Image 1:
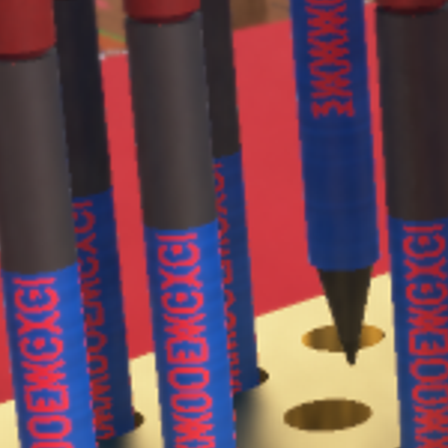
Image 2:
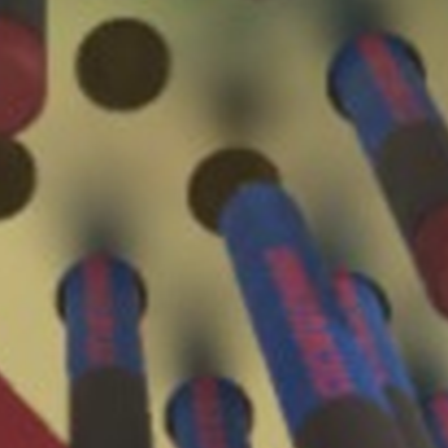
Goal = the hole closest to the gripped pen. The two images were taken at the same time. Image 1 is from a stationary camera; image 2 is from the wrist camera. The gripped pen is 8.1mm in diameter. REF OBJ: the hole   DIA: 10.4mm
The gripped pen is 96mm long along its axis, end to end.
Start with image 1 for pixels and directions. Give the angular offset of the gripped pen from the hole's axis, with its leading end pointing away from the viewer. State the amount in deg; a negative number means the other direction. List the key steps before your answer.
If it were straight, the gripped pen would be seen about 70° from end-on
It's seen about 68° from end-on
Its rear end leans 70 - 68 = 2° toward the viewer, so its leading end points away from the viewer
Final answer: +2
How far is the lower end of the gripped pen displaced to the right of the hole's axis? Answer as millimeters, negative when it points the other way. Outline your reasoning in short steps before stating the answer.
Leading end at [351, 364], hole at [327, 415]
Gap along the axis ≈ 6.2 mm
Pushed straight in, it lands at [355, 414]
Its miss has a component of 27.2 px to the right
Scale that way ≈ 8.69 px/mm
Offset = 27.2 / 8.69 = 3.1 mm
Final answer: +3.1
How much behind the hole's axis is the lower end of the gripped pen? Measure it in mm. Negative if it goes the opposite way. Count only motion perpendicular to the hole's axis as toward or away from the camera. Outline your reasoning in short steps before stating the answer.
Image 1: leading end at [351, 364], hole at [327, 415]
Image 2: leading end at [245, 183], hole at [234, 192]
Let g be the gap along the axis, d the offset away from image 1's camera, and s the offset to the right in image 1
s ≈ 3.1 mm
In image 1 it looks 5.6 mm out along the axis: 0.93 g + 0.36 d = 5.6
In image 2 it looks 1.3 mm across the axis (right is positive): -0.97 d + 0.25 s = 1.3
Solving: g = 6.2 mm, d = -0.5 mm
Final answer: -0.5
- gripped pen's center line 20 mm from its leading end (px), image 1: [340, 198]
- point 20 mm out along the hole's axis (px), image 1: [316, 250]
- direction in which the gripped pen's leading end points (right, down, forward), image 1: [0.04, 0.92, 0.40]
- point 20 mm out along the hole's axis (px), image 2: [250, 256]
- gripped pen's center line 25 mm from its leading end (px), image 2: [277, 266]
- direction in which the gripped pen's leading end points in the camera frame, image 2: [0.06, -0.39, 0.92]
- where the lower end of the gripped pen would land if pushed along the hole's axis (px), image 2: [240, 164]
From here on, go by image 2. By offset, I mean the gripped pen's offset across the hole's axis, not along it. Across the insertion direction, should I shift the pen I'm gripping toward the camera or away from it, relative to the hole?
I should shift it away from the camera.
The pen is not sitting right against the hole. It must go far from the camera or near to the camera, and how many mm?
Far from the camera, by 2.9 mm.
